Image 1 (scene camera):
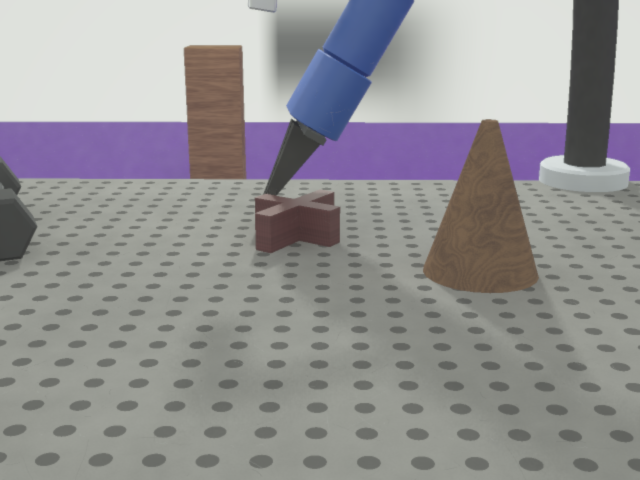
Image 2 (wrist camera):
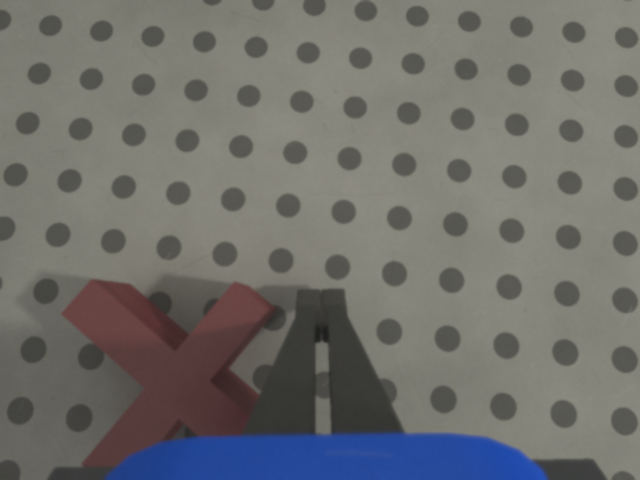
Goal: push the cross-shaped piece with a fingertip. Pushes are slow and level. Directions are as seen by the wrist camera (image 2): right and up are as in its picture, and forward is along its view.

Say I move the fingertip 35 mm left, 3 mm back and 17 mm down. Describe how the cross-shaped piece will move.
It slides, and turns counterclockwise by about 10° (seen from above).
